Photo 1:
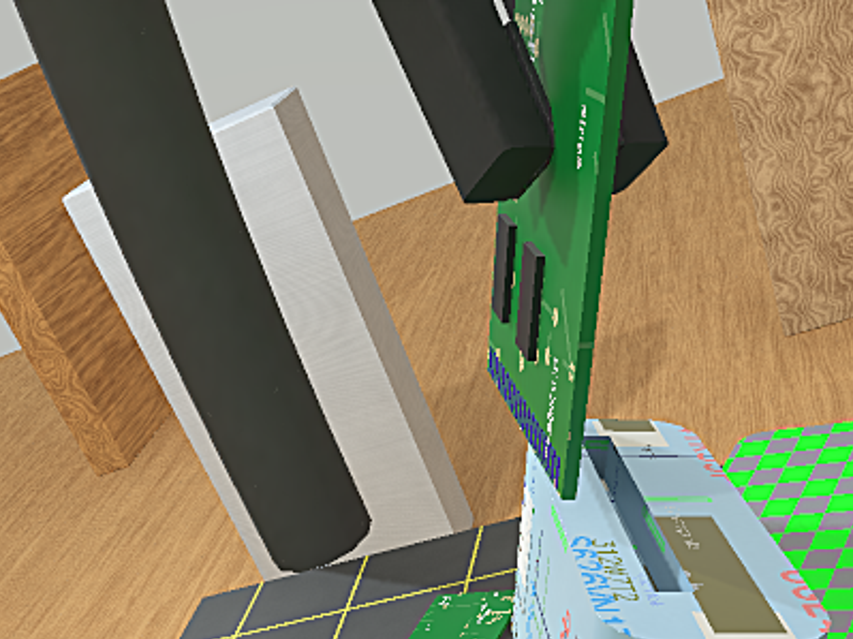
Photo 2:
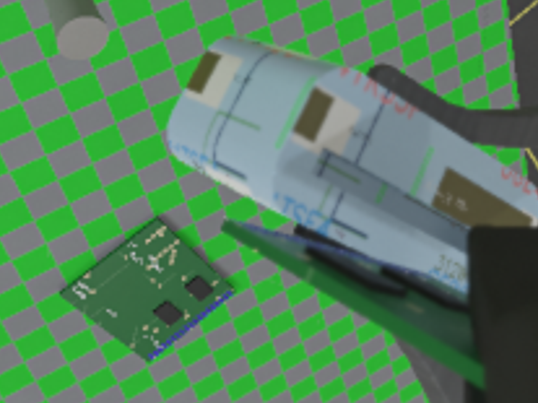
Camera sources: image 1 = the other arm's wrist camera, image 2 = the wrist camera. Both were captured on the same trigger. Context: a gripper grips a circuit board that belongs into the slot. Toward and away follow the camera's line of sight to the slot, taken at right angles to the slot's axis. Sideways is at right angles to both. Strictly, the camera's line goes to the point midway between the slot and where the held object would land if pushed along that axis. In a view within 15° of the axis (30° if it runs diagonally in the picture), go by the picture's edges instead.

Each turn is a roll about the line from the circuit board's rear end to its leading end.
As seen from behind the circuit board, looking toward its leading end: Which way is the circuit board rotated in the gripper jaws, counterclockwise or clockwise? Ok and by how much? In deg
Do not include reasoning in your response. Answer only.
Clockwise, 26°
